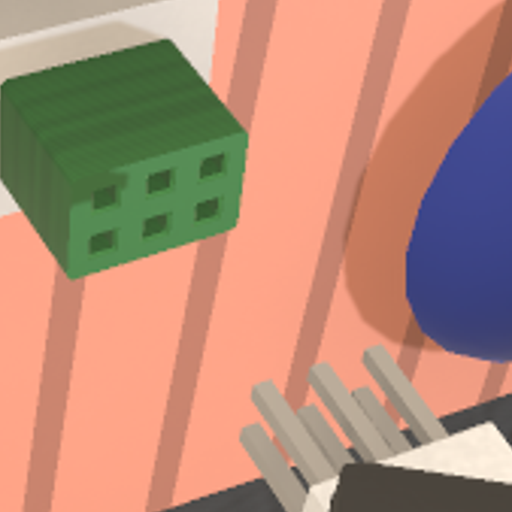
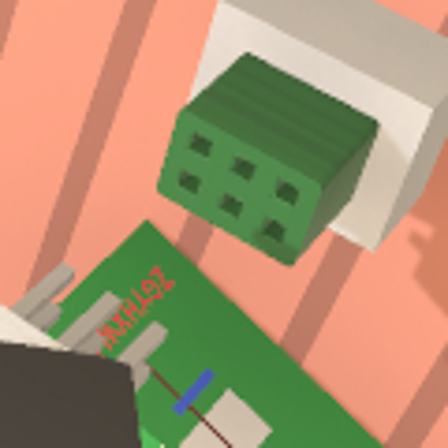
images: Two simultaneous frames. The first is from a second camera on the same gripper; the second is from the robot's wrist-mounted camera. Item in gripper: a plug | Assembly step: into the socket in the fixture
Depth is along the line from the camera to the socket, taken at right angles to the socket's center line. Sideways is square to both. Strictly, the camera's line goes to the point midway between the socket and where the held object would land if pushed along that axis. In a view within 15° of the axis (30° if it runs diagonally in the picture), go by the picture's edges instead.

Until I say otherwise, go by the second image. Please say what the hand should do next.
Swing the plug's back end 3° further from the camera, pivoting on its tip. Roll it 3° anticlockwise, as seen from its back end. Shift the plug 0.0010 m nearer to the camera. Then push it straight in.
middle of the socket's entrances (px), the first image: (158, 205)
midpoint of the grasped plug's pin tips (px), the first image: (310, 391)
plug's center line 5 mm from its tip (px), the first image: (343, 437)
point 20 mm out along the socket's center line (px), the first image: (276, 362)
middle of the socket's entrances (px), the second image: (236, 188)
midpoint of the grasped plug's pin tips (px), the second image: (105, 320)
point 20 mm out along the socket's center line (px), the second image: (135, 290)
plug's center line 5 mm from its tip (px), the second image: (76, 347)
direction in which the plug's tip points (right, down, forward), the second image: [0.55, -0.41, 0.72]
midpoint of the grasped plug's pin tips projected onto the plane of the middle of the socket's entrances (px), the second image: (230, 193)
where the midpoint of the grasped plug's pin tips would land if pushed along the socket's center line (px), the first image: (162, 196)
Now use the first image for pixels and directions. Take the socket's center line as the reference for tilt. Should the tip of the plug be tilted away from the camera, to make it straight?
Yes
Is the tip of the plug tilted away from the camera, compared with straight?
No
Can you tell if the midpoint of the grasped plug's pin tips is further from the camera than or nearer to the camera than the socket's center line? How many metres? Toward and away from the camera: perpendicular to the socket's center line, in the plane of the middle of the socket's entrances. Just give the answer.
nearer, 0.0006 m
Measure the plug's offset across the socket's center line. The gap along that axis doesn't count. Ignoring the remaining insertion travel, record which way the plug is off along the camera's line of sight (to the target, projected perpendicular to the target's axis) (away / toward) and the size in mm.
Toward, 0.6 mm
